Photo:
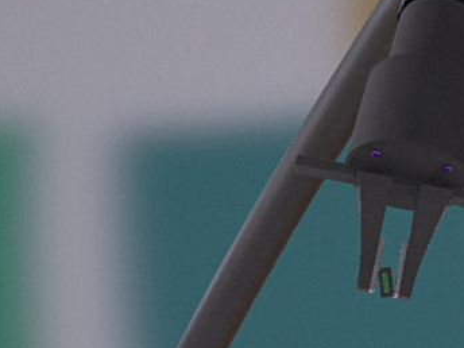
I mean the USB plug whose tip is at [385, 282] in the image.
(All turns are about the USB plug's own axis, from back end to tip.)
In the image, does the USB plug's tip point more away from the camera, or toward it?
Toward

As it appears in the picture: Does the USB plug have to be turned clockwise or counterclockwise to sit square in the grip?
Clockwise

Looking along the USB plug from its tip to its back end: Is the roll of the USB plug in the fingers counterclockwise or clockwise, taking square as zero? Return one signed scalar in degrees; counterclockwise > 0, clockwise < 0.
18

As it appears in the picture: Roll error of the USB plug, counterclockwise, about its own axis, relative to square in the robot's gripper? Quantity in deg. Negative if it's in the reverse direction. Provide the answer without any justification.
18
